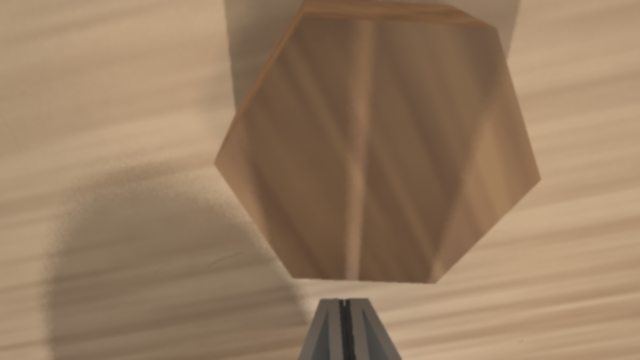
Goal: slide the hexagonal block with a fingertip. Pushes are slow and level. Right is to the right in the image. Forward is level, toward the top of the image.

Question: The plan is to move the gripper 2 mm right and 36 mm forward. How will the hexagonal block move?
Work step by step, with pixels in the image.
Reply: The push goes from [343, 329] to [361, 183].
In the image, it goes mostly up.
The center of mass is at [371, 142].
The push's line passes through the center of mass.
Pushing up, through the center of mass, slides it with almost no turn.
Answer: It slides along with almost no turn.
